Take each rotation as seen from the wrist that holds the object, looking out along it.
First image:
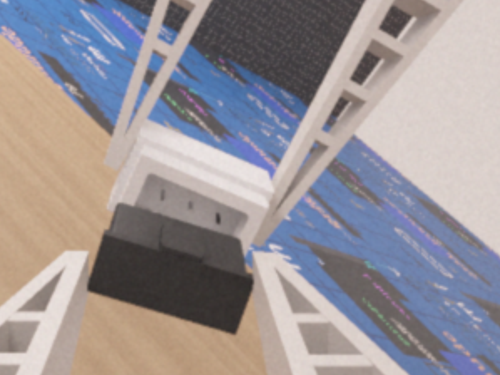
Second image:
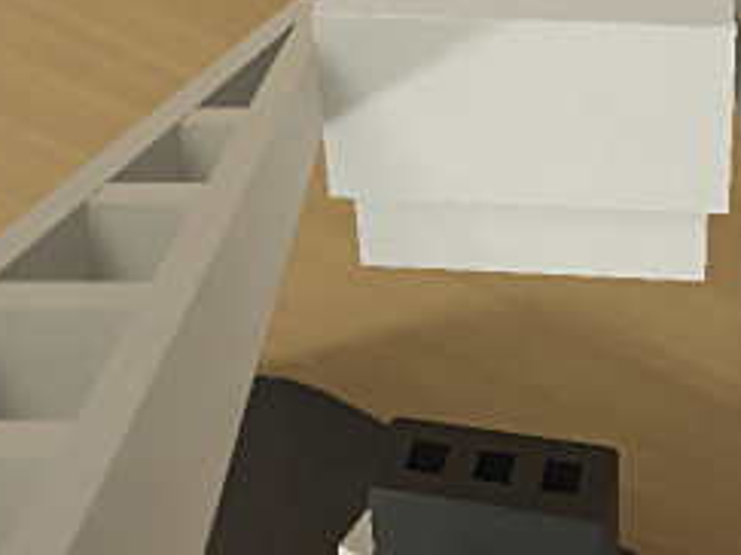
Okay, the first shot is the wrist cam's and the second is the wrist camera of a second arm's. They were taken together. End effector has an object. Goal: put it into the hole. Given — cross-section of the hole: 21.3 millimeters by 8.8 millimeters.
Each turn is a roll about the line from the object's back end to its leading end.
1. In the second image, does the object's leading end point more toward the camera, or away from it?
toward
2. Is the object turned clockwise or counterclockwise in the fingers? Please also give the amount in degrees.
clockwise, 17°
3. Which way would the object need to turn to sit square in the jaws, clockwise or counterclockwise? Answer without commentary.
counterclockwise
